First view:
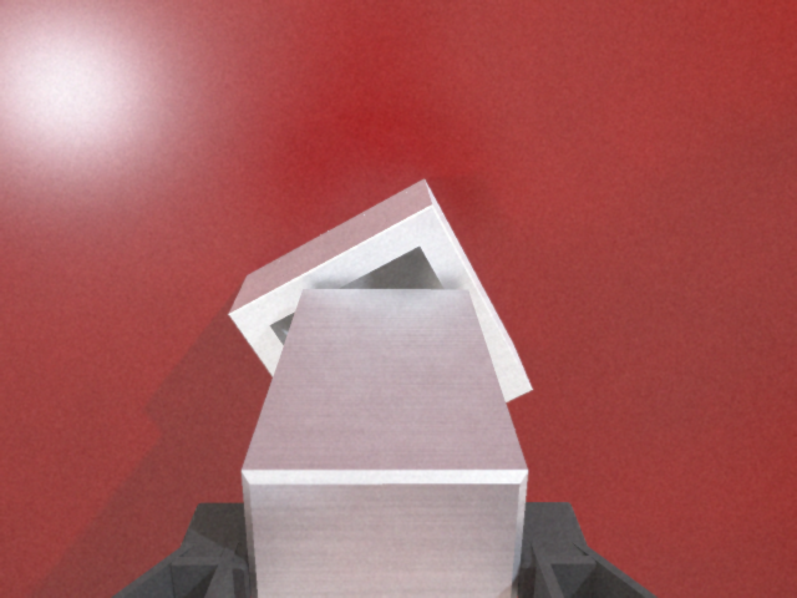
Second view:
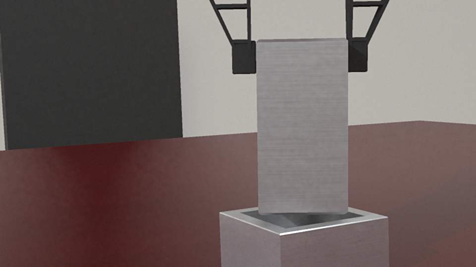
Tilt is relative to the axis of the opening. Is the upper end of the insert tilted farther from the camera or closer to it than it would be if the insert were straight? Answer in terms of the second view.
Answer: closer
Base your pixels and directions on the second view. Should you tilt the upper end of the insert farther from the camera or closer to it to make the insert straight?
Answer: farther
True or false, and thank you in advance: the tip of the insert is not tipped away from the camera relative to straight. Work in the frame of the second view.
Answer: False
